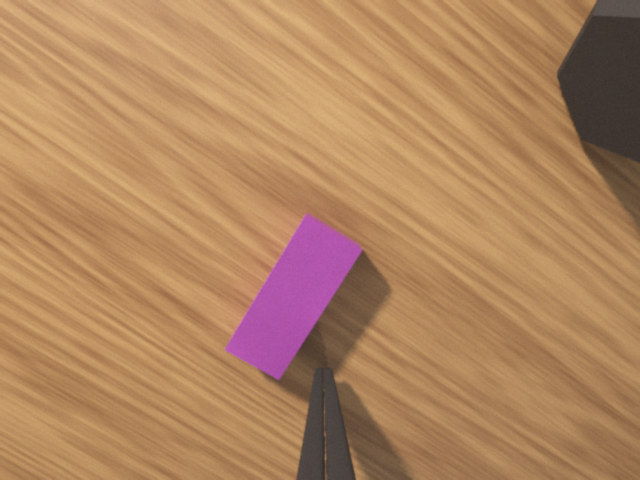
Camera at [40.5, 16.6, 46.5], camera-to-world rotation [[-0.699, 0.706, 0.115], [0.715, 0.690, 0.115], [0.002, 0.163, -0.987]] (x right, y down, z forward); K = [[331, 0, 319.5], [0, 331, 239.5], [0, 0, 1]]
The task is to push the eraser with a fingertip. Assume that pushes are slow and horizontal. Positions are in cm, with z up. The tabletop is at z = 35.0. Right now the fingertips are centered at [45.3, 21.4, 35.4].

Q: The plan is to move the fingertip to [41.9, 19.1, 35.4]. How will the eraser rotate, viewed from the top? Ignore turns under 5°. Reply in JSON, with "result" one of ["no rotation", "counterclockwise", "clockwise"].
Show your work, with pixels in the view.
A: The push goes from [323, 373] to [343, 265].
In the view, it goes mostly up.
The center of mass is at [293, 295].
The push's line passes right of the center of mass.
Pushing up, right of the center of mass, turns it counterclockwise.
Answer: {"result": "counterclockwise"}

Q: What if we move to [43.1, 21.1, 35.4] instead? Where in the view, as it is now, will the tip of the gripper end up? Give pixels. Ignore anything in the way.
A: [359, 328]
